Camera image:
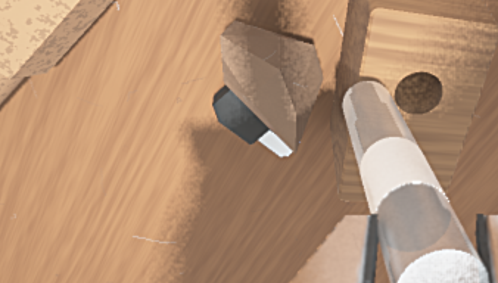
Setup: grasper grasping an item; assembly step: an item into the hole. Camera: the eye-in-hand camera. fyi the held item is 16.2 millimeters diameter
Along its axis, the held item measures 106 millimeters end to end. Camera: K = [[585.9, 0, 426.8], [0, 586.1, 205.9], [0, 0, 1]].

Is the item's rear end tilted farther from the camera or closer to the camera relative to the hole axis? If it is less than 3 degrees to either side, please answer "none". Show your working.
If it were straight, the item would be seen about 34° from end-on
It's seen about 18° from end-on
Its rear end leans 34 - 18 = 16° closer to the camera, so its tip points farther from the camera
Answer: closer
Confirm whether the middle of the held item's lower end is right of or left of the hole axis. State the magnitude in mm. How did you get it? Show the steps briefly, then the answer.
Tip at (367, 104), hole at (418, 93)
Gap along the axis ≈ 10.0 mm
Pushed straight in, it lands at (364, 88)
Its miss has a component of 51.5 px left
Scale that way ≈ 2.92 px/mm
Offset = 51.5 / 2.92 = 17.6 mm
Answer: 17.6 mm left
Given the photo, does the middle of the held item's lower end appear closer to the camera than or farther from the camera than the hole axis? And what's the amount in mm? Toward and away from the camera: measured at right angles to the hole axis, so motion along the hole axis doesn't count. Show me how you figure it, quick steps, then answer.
Tip at (367, 104), hole at (418, 93)
Gap along the axis ≈ 10.0 mm
Pushed straight in, it lands at (364, 88)
Its miss has a component of 19.4 px closer to the camera
Scale that way ≈ 2.51 px/mm
Offset = 19.4 / 2.51 = 7.7 mm
Answer: 7.7 mm closer
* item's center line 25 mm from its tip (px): (377, 130)
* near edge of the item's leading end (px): (360, 83)
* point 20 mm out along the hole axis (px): (429, 127)
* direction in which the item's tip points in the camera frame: [-0.21, -0.45, 0.87]
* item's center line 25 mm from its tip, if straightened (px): (377, 151)
